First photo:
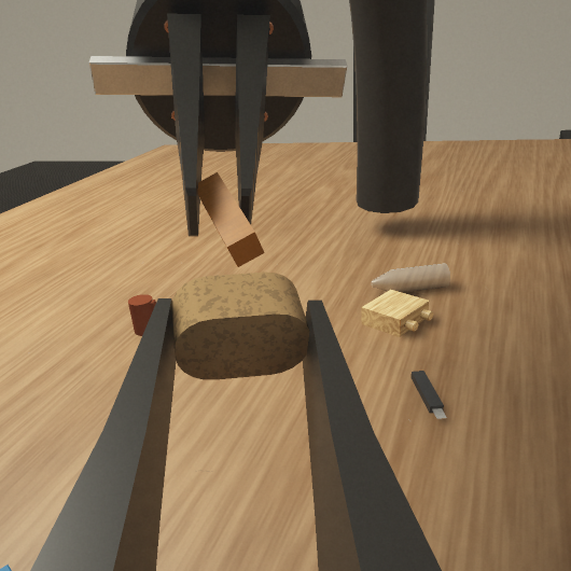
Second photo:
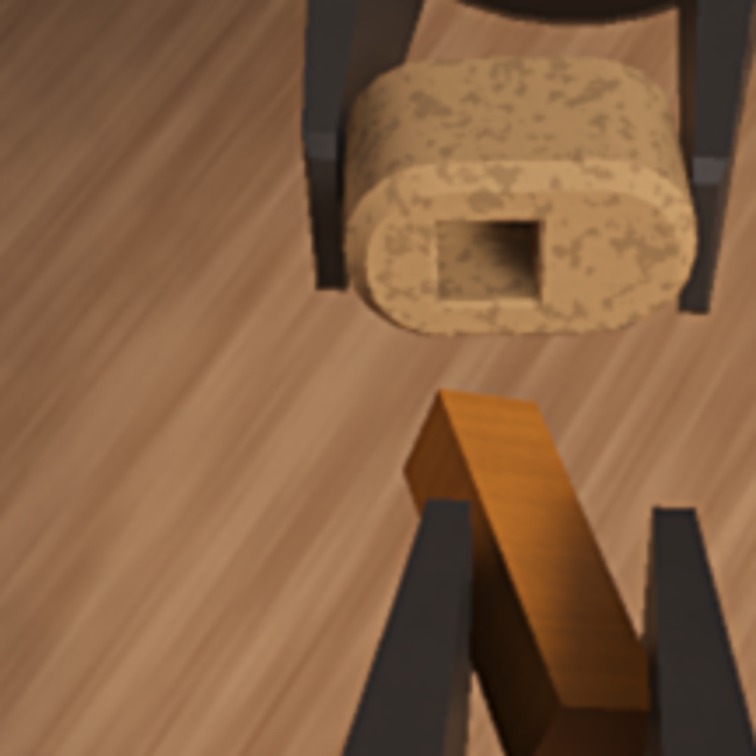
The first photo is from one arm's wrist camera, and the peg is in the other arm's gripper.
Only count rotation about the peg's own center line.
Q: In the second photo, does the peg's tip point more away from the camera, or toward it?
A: away
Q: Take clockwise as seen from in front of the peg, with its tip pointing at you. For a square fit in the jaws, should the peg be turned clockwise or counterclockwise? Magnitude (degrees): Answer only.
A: 22 degrees clockwise
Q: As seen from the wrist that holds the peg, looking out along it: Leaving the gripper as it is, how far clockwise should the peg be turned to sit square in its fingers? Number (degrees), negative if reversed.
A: -22
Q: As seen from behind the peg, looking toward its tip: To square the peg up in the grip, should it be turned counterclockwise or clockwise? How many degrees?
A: 22 degrees counterclockwise
